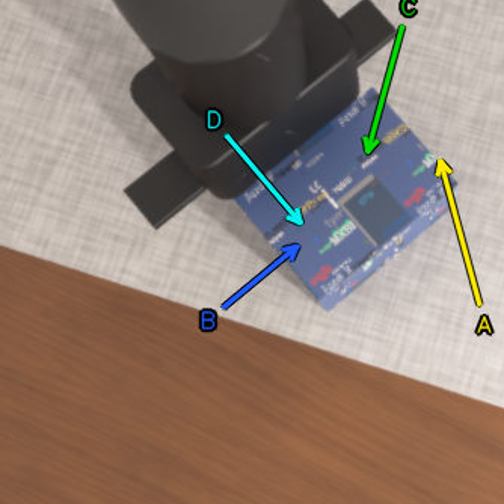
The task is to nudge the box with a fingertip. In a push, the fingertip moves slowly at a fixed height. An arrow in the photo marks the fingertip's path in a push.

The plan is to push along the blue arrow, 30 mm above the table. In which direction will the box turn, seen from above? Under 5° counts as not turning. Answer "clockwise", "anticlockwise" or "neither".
neither
